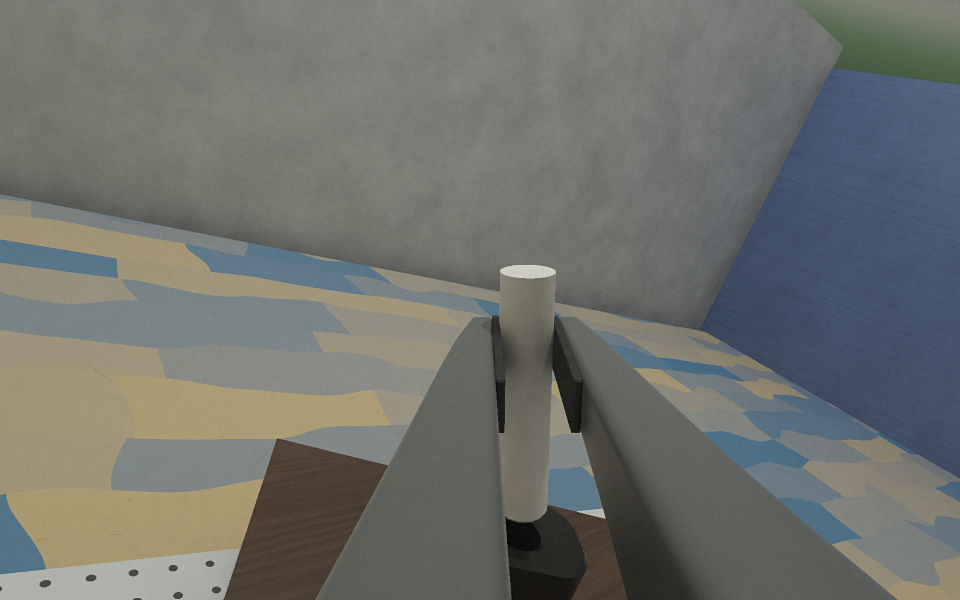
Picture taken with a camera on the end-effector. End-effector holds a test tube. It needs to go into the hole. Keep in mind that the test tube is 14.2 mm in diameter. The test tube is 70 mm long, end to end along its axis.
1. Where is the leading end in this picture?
[522, 508]

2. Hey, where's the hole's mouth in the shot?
[515, 526]

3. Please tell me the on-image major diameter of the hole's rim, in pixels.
61 px

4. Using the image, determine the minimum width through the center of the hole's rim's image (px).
33 px

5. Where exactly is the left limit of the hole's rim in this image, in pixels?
[488, 511]

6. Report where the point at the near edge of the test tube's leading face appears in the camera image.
[517, 522]

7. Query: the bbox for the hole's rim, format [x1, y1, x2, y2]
[487, 505, 542, 547]

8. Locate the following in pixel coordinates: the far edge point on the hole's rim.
[521, 511]

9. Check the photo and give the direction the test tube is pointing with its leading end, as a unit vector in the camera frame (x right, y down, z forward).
[0.00, 0.96, 0.29]

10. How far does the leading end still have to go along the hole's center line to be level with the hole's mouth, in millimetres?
5.5 mm

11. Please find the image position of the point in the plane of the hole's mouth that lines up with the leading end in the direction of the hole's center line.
[515, 524]

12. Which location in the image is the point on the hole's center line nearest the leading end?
[522, 510]

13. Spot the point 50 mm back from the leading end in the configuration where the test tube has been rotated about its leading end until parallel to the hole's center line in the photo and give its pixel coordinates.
[592, 356]

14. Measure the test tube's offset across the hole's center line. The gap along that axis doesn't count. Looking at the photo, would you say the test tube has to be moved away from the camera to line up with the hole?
No

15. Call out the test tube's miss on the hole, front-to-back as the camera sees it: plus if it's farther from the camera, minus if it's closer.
+1.0 mm

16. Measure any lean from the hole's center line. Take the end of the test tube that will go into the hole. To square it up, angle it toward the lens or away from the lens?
Toward the lens

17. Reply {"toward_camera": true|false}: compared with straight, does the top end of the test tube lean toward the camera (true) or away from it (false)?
{"toward_camera": true}

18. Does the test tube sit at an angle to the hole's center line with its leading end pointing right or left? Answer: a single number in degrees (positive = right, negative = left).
20

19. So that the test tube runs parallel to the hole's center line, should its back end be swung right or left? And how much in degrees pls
right, 20 deg
